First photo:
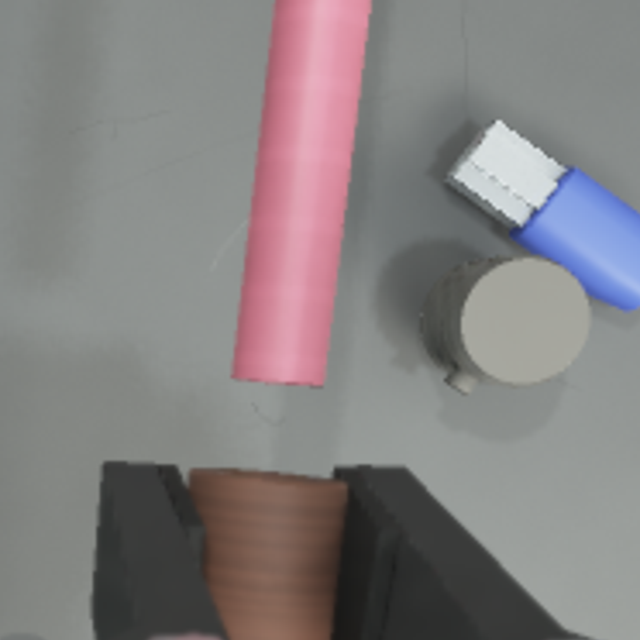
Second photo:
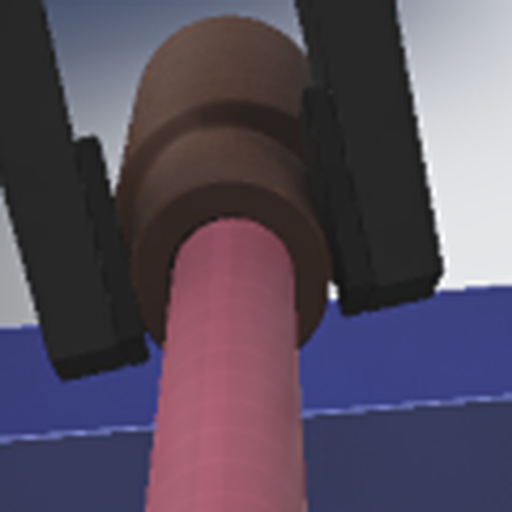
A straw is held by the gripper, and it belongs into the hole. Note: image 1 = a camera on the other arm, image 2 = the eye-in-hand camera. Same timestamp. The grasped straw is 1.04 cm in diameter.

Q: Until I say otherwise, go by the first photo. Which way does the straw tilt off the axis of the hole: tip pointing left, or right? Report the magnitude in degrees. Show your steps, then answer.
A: Tip at (276,382)
30 mm back along its center line: (308,116)
If it were straight, that would be at (306,114)
The difference has a component of 2.0 px right
At about 9.16 px/mm, that's 2.0 / 9.16 = 0.2 mm
Its tail end leans asin(0.2 / 30) = 0° that way
Answer: 0 degrees
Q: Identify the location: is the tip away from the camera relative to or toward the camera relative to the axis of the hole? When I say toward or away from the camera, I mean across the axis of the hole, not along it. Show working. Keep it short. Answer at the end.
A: Tip at (276,382), hole at (267,475)
Gap along the axis ≈ 10.8 mm
Pushed straight in, it lands at (266,476)
Its miss has a component of 1.0 px toward the camera
Scale that way ≈ 0.49 px/mm
Offset = 1.0 / 0.49 = 2.0 mm
Answer: toward
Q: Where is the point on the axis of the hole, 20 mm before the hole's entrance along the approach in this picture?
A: (287,302)
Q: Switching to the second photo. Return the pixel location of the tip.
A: (233,277)
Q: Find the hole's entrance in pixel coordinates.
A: (230,278)
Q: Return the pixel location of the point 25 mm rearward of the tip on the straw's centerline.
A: (231,344)
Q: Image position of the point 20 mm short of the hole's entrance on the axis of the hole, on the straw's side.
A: (230,321)
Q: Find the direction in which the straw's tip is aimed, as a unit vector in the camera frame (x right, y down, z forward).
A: [0.02, -0.27, 0.96]
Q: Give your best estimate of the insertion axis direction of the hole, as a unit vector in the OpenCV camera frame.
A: [0.01, -0.24, 0.97]
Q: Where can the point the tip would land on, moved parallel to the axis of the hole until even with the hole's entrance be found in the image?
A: (232,255)
